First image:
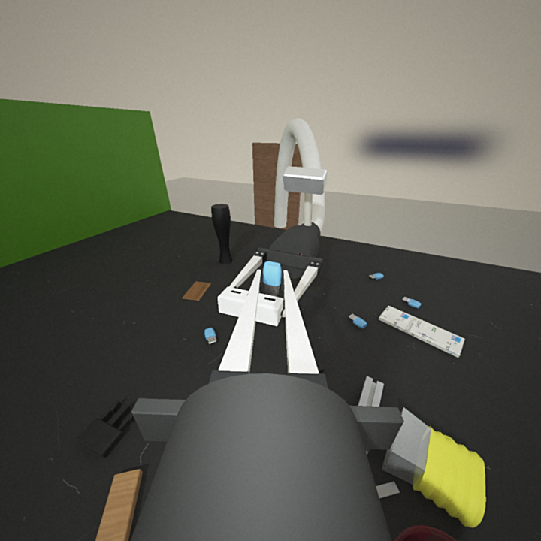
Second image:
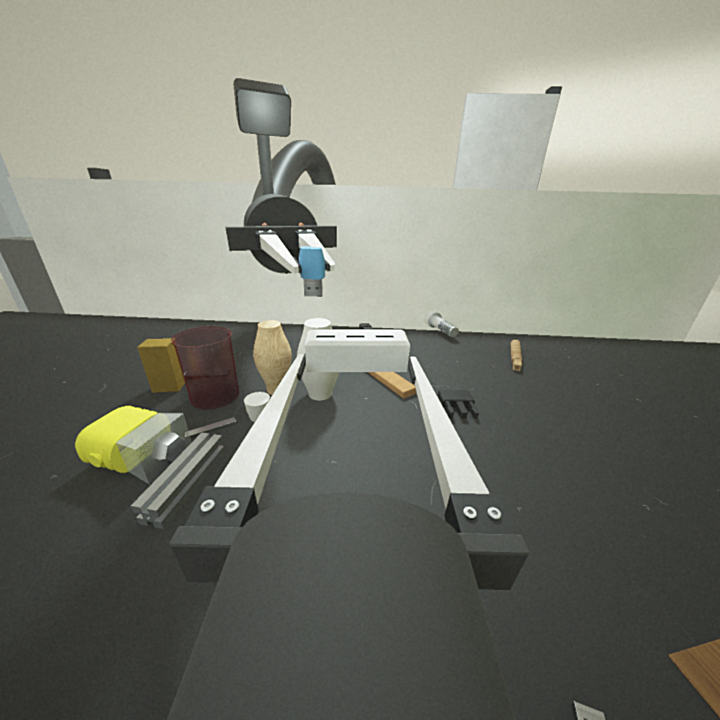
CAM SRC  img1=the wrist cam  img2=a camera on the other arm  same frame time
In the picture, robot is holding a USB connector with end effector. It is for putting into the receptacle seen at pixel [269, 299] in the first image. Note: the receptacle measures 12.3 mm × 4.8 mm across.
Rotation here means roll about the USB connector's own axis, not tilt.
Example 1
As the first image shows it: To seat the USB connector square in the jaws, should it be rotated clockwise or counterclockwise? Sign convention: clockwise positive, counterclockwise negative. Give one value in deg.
-19
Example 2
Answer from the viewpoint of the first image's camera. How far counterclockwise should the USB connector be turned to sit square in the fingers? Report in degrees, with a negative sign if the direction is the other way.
19
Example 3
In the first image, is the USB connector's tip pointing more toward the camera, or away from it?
away
